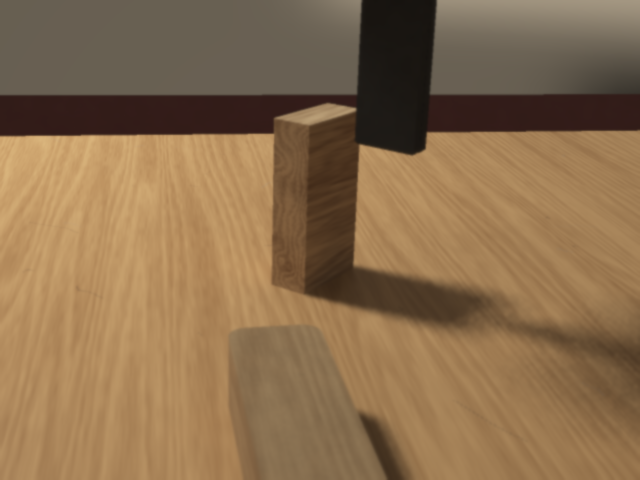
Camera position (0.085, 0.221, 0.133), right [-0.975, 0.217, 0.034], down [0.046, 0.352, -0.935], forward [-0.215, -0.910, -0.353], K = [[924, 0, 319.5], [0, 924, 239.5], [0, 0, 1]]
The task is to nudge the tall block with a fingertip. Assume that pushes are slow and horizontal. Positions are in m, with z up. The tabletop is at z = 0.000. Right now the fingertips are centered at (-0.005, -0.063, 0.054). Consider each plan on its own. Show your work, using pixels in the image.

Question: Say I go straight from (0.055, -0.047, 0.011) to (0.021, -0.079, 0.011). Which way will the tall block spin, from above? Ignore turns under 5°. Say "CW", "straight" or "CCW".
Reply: Center of mass: (316, 197)
Path: (213, 296) to (300, 253)
The line of the push goes through the center of mass.
That leaves almost no lever to turn it.
Answer: straight

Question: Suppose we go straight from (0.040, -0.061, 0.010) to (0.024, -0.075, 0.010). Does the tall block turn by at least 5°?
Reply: Center of mass: (316, 197)
Path: (255, 279) to (293, 261)
The line of the push goes through the center of mass.
That leaves almost no lever to turn it.
Answer: No
